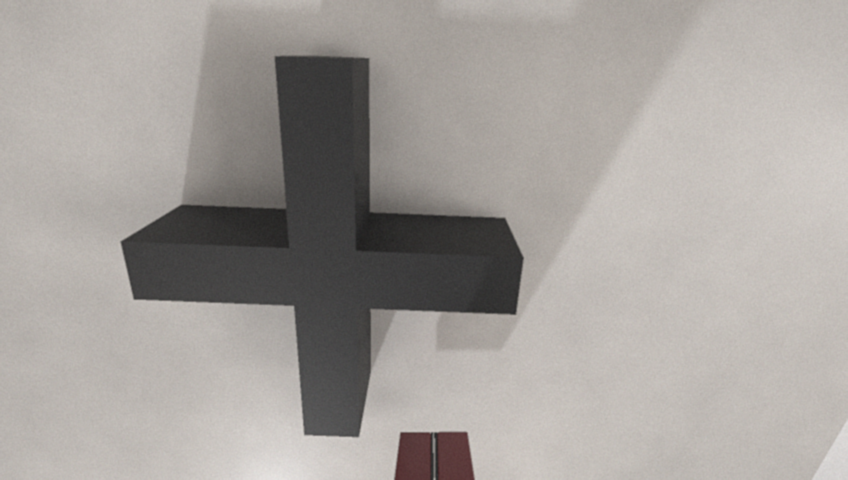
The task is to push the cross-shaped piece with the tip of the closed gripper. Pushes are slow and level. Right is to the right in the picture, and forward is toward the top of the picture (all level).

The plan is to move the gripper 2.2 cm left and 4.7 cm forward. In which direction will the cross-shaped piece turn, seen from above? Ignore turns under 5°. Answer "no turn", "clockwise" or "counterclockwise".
clockwise
